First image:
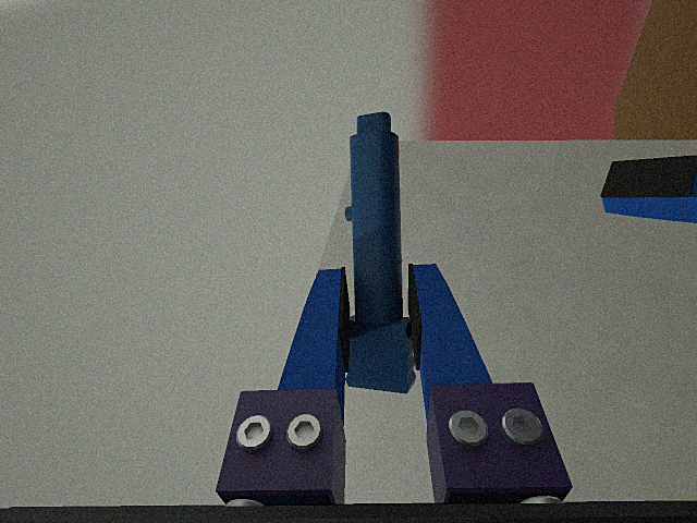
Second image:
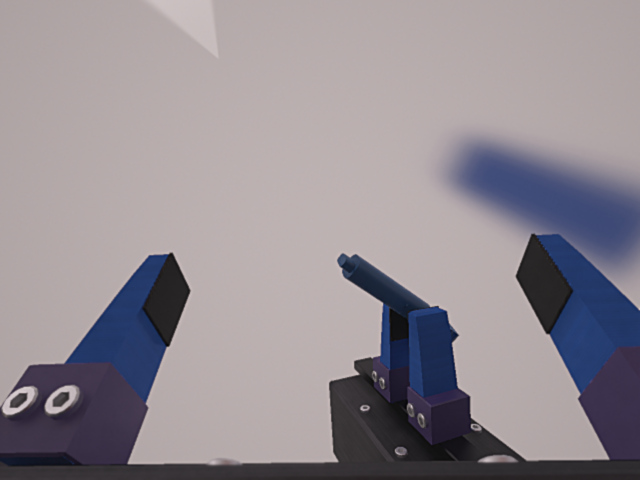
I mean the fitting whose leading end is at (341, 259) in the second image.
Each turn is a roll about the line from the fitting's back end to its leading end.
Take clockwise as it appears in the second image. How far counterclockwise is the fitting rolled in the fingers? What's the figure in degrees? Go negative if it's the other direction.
-19.3

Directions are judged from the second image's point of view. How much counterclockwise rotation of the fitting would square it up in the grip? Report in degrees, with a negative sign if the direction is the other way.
19.3

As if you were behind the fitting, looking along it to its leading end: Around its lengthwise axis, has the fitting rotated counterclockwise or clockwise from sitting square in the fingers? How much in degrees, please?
counterclockwise, 19.3°

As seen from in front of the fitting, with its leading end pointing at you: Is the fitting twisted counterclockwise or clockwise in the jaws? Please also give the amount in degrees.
clockwise, 19.3°
